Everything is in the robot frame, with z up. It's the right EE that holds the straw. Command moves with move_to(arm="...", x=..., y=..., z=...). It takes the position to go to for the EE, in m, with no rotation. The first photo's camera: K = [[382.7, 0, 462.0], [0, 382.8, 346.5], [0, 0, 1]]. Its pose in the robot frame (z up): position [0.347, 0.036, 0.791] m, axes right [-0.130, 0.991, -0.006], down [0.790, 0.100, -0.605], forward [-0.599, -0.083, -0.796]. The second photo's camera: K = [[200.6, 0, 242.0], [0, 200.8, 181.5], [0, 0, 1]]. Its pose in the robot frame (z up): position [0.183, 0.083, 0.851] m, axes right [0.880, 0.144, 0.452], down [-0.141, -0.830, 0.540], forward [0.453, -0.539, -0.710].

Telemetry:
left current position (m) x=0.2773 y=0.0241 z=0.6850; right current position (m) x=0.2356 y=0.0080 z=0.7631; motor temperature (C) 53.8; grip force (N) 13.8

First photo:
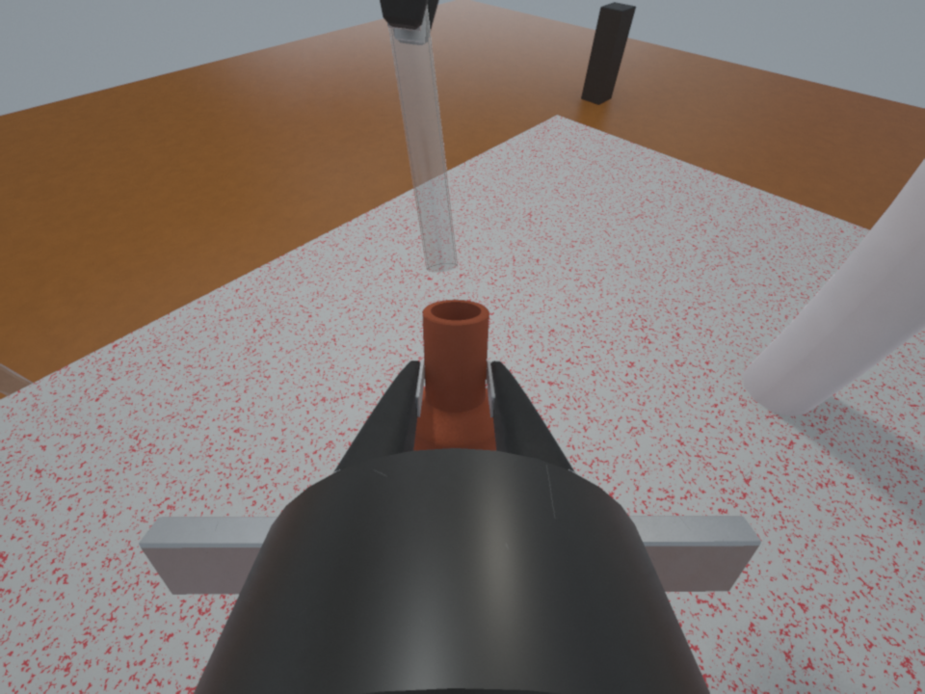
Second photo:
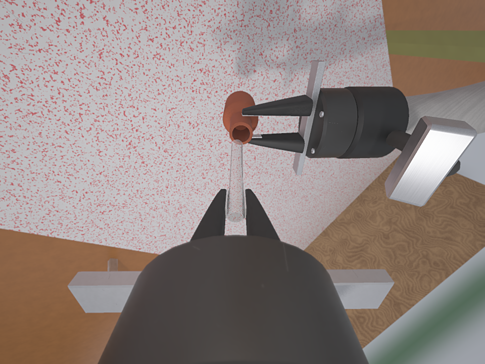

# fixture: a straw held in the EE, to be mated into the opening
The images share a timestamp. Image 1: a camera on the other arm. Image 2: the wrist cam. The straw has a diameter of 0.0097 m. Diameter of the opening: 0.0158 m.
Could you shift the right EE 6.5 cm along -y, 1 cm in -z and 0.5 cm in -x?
move_to(arm="right", x=0.2306, y=-0.0570, z=0.7531)

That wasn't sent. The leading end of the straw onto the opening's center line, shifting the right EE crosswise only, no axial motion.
move_to(arm="right", x=0.2382, y=0.0127, z=0.7646)
